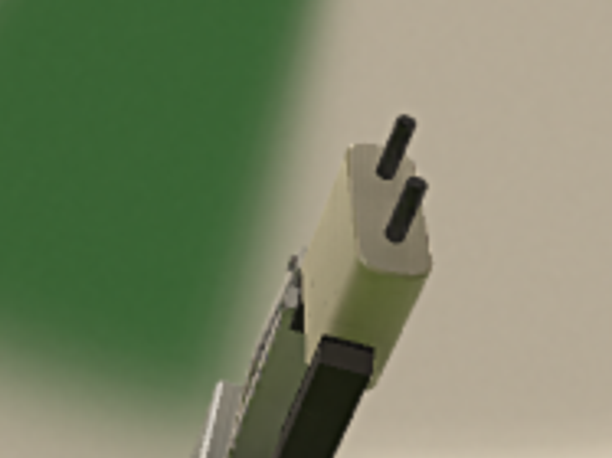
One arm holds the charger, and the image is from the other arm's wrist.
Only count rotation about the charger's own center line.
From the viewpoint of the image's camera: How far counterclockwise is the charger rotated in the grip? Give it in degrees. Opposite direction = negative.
+9
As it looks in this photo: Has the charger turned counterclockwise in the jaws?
Yes
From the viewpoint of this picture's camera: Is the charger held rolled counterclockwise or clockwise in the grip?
Counterclockwise
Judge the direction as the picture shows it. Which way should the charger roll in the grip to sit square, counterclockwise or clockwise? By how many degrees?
Clockwise, 9°
